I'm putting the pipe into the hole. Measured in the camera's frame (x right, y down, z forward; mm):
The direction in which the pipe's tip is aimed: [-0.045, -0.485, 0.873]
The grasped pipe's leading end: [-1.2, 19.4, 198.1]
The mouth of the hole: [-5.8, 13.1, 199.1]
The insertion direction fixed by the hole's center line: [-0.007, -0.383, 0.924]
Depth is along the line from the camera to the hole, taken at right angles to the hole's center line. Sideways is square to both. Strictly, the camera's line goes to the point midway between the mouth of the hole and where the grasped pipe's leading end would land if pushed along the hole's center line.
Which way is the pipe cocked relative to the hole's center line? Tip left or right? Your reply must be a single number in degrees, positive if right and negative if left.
-2
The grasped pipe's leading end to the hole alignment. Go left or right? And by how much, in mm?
5 mm left
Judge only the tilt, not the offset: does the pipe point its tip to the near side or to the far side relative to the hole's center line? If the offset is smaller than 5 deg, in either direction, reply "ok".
near side
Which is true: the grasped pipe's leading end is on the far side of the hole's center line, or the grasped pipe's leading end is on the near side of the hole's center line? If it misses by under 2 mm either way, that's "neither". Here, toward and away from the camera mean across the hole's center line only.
far side
